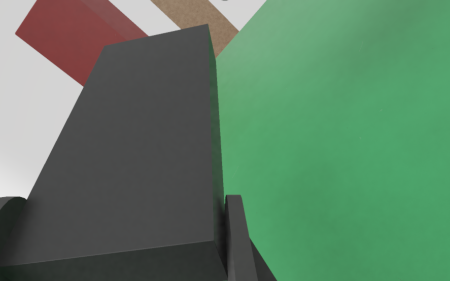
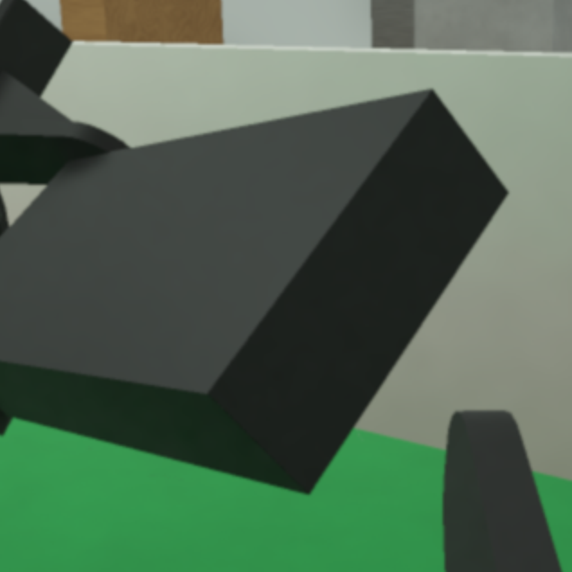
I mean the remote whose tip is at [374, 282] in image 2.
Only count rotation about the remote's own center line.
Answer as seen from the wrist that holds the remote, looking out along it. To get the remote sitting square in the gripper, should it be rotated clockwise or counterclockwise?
Clockwise
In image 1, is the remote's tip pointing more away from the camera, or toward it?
Away
